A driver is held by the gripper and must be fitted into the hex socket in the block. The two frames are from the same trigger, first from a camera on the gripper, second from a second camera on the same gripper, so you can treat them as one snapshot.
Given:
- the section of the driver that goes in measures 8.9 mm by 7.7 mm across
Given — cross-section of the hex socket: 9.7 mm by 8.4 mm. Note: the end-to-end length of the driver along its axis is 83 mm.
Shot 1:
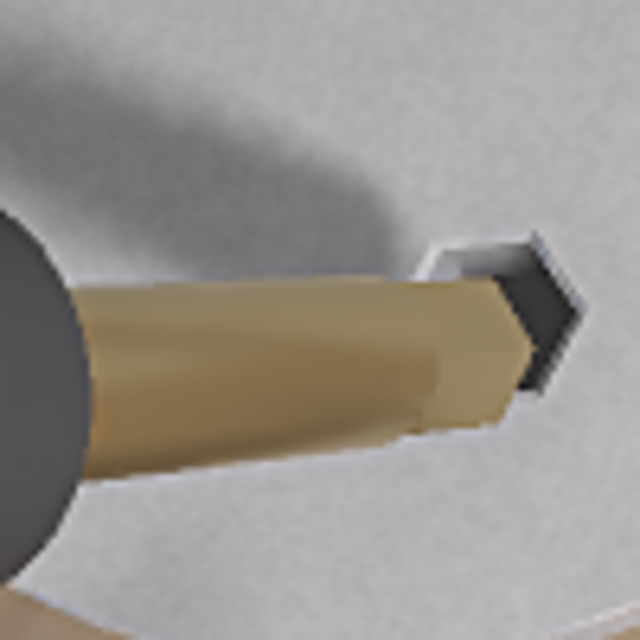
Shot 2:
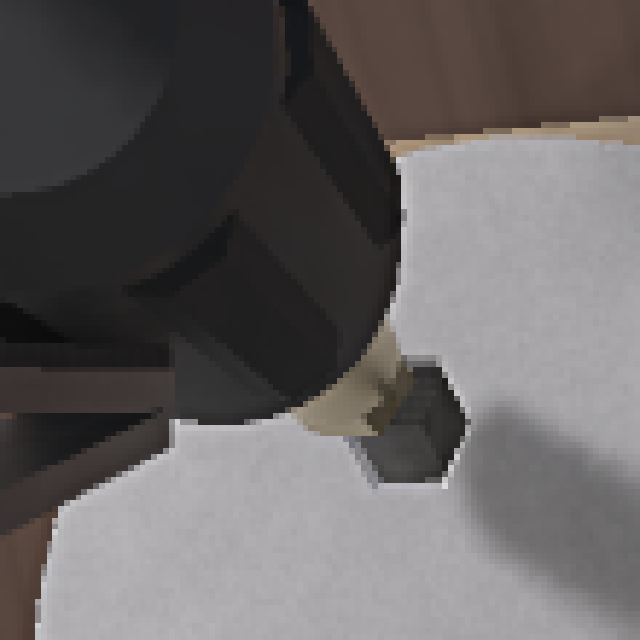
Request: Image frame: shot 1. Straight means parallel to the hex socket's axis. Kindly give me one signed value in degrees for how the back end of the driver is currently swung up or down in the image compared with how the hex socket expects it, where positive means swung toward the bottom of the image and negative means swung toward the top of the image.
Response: +8.3°
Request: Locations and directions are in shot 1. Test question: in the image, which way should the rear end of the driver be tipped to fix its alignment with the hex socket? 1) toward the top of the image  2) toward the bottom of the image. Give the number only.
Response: 1
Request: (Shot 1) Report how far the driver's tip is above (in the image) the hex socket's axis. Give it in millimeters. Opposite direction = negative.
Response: -3.1
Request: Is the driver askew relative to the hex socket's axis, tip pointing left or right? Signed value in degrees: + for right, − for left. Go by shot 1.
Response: 22.5
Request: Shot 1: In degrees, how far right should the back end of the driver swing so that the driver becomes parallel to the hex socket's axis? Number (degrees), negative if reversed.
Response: 22.5
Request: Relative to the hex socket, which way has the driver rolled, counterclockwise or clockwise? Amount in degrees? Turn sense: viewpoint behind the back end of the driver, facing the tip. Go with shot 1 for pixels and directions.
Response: 1.9 degrees clockwise
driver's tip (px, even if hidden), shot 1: (464, 354)
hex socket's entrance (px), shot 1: (486, 318)
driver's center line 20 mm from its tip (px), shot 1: (249, 371)
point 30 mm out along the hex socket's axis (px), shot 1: (397, 222)
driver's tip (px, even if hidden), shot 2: (351, 379)
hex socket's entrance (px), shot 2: (405, 424)
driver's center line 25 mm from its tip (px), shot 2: (289, 315)
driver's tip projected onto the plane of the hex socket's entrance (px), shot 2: (407, 380)
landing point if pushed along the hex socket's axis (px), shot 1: (483, 372)
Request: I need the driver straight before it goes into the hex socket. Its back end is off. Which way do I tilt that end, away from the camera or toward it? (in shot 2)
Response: Away from the camera.
